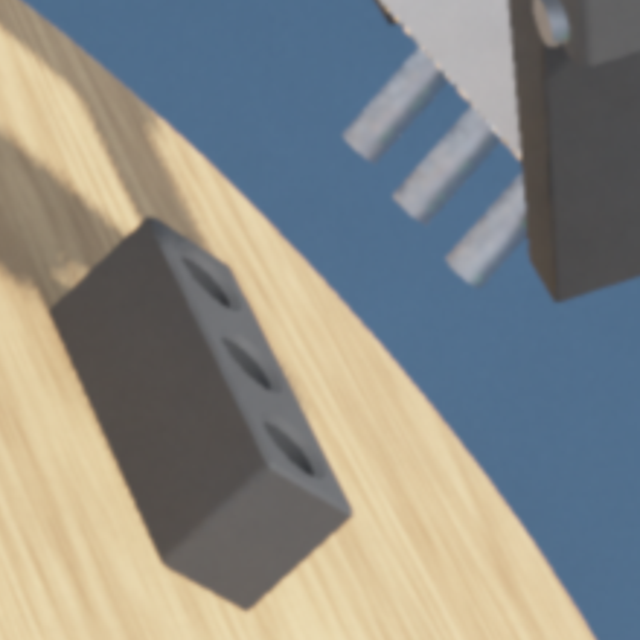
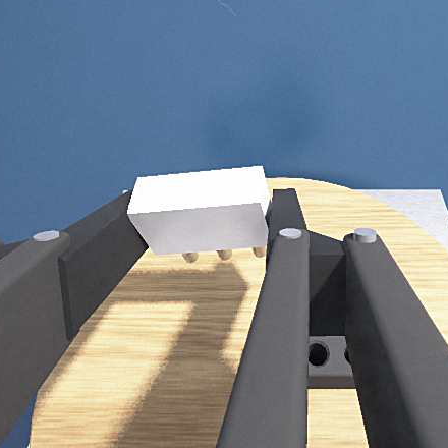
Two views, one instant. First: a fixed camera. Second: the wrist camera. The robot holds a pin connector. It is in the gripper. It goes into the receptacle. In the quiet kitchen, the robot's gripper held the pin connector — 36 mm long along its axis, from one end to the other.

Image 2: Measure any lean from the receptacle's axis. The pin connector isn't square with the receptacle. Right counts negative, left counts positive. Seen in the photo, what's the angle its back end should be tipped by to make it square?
-7°
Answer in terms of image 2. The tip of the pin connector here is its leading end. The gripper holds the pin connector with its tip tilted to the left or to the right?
The tip is tilted to the right.
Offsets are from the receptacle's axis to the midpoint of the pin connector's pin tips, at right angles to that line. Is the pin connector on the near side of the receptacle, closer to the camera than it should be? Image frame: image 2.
No
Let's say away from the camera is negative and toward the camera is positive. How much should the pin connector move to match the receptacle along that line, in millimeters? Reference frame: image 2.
+31.5 mm
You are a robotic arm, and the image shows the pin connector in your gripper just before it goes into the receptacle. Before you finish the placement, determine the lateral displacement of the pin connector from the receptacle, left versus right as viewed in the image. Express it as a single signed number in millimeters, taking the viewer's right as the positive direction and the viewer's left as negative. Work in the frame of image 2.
-26.8 mm
